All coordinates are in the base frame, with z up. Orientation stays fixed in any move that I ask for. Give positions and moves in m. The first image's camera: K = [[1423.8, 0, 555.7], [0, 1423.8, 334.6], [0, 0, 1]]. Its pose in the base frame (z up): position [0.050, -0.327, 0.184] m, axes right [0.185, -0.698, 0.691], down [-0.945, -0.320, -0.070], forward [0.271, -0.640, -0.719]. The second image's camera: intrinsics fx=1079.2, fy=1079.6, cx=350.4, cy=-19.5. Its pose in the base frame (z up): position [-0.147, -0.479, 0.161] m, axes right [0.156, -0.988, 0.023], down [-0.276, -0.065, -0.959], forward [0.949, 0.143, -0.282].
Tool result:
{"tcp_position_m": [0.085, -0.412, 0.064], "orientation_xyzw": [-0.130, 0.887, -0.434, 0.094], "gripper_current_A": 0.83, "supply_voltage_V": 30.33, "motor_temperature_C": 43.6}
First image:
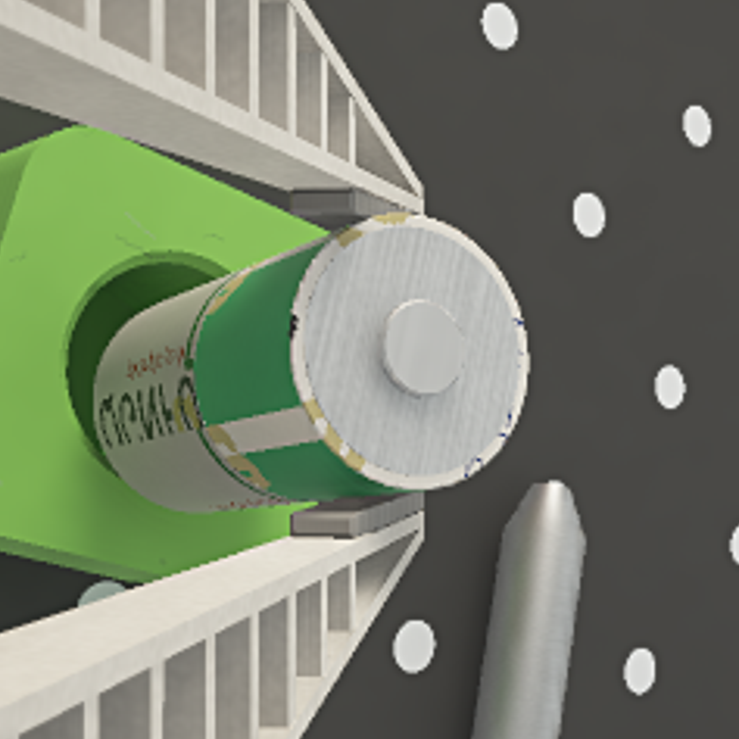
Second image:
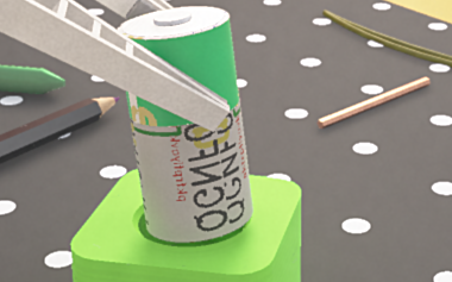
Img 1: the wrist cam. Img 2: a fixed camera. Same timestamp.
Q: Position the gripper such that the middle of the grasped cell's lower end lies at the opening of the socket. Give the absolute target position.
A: [0.088, -0.409, 0.062]
